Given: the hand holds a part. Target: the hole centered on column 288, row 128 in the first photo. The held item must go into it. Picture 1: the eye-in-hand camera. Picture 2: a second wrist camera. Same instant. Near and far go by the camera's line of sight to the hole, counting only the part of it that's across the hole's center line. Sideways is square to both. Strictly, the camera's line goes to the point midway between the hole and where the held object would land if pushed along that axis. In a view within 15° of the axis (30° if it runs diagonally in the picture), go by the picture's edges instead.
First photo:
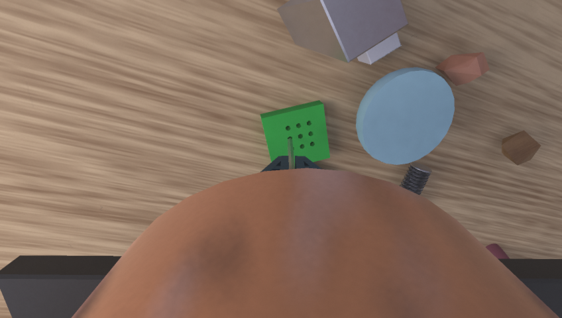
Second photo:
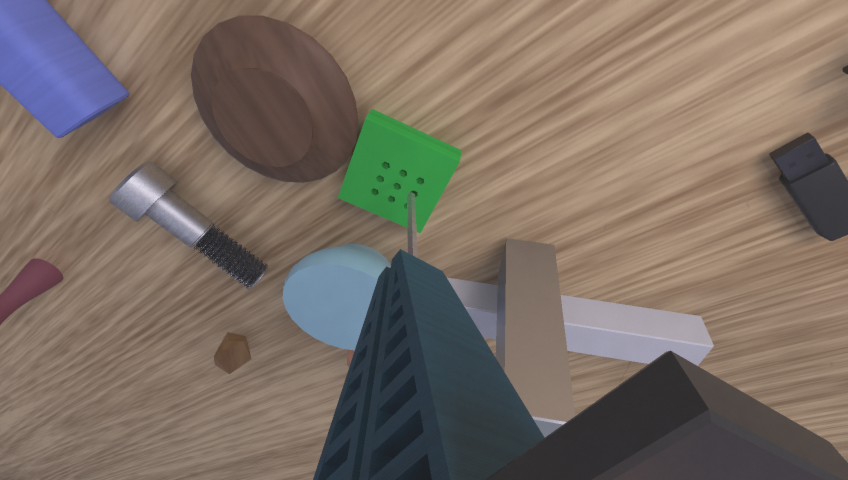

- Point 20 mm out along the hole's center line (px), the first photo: [294, 139]
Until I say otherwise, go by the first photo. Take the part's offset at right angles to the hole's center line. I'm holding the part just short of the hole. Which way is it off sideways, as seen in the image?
Left.
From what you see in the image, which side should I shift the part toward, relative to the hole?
The right
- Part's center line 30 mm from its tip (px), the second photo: [412, 242]
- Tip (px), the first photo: [289, 140]
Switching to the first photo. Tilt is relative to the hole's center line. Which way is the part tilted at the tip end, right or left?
Right
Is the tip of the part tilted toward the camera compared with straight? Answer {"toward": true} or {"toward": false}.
{"toward": false}
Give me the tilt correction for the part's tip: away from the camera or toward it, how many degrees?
Toward the camera, 10°
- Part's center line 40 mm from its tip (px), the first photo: [291, 164]
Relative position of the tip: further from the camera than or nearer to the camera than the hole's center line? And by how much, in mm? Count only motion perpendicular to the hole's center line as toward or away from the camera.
Further, 1.3 mm
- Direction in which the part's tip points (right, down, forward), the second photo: [-0.04, -0.56, 0.83]
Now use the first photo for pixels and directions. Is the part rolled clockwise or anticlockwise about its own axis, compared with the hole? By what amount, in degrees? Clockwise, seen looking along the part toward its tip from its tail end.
Hard to tell from this view: somewhere between 40° clockwise and 6° clockwise. A closer look or another angle would help.
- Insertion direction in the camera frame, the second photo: [0.15, -0.63, 0.76]
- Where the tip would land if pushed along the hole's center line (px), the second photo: [417, 174]
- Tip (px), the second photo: [411, 195]
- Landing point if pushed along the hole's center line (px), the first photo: [285, 131]
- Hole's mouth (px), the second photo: [420, 181]
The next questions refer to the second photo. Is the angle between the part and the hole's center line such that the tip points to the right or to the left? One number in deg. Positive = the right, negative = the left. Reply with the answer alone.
-9
